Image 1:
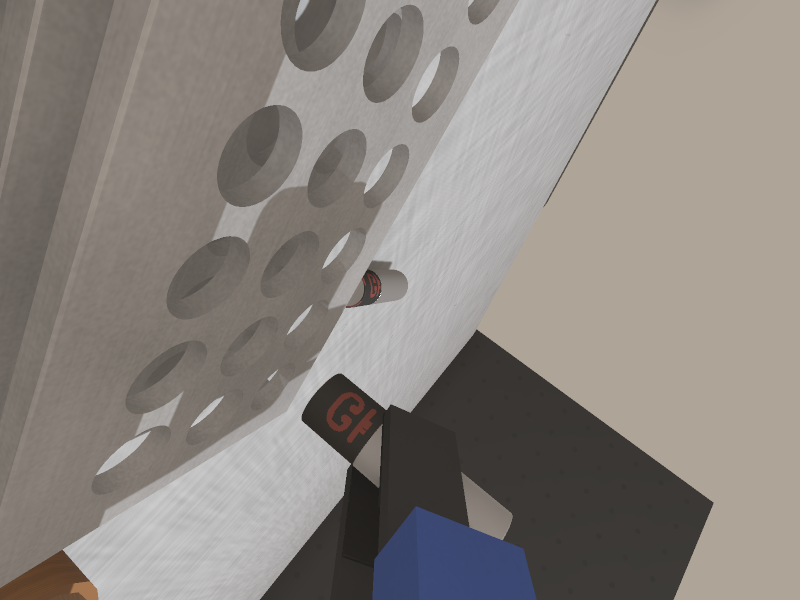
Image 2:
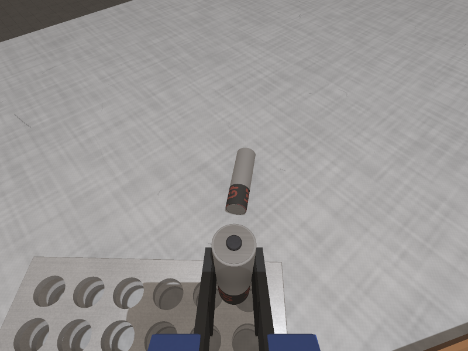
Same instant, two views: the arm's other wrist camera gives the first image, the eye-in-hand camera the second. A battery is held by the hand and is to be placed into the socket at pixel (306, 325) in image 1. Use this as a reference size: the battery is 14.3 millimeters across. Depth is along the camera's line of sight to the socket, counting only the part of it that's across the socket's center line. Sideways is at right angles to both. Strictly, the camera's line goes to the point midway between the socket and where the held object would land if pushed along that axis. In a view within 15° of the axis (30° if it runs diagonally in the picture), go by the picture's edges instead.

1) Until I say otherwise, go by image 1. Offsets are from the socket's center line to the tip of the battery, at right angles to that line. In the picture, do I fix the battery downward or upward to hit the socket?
Fix it upward in the picture.

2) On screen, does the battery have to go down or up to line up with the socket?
Up

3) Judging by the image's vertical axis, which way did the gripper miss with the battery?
Down

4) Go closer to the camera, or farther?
Closer.
